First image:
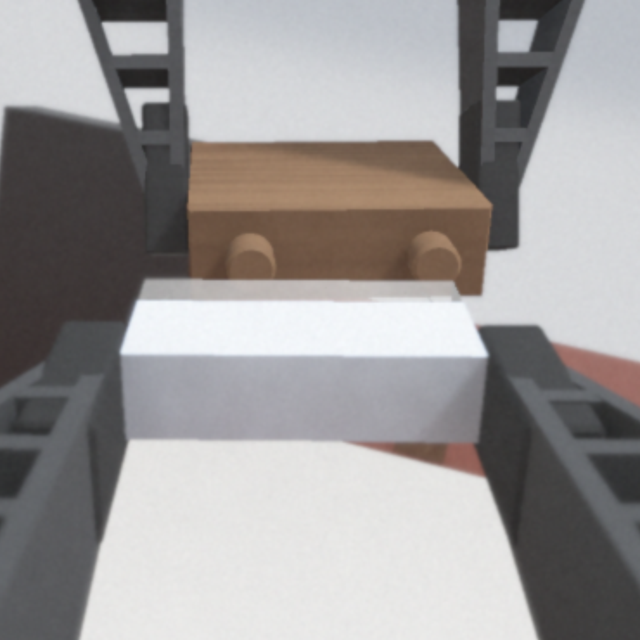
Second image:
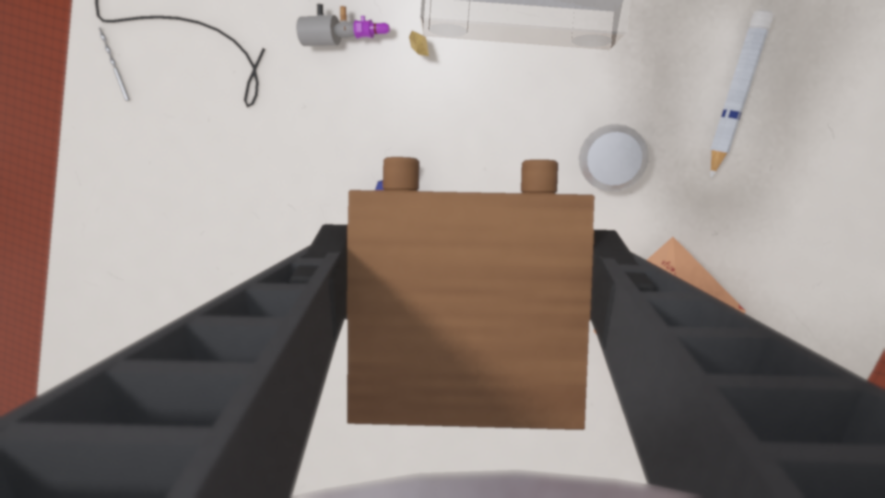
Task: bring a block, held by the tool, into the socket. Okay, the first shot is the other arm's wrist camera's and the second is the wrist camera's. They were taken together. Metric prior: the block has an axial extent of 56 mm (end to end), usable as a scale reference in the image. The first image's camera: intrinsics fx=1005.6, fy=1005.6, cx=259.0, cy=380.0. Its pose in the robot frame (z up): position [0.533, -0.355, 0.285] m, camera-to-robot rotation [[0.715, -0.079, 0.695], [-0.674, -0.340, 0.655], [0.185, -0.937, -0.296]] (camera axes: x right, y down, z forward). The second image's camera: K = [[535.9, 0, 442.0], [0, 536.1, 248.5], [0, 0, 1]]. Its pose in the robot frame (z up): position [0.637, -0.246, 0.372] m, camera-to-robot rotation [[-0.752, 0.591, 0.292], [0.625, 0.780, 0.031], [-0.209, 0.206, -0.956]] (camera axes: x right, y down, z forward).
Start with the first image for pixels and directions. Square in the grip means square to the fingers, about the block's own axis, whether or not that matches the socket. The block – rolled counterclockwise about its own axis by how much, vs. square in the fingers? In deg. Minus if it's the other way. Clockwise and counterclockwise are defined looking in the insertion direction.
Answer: 0

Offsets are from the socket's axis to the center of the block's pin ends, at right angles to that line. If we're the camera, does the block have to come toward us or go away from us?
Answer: toward us

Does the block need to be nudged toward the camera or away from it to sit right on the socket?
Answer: Toward it
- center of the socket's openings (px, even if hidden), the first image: (298, 317)
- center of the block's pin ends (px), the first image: (344, 268)
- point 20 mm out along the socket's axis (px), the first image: (295, 267)
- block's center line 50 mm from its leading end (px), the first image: (314, 186)
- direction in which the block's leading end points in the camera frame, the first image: [0.05, 0.44, -0.90]
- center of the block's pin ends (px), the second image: (470, 159)
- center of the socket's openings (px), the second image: (519, 35)
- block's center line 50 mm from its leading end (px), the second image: (465, 387)
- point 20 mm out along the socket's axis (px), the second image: (511, 133)
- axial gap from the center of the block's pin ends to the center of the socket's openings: 26 mm
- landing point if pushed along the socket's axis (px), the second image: (480, 36)
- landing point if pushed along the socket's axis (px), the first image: (356, 333)

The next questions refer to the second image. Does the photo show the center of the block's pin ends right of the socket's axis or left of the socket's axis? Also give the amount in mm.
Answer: left, 8 mm

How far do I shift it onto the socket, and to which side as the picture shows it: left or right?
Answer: 8 mm to the right

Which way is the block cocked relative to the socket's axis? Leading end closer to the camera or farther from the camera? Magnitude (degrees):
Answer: 0°
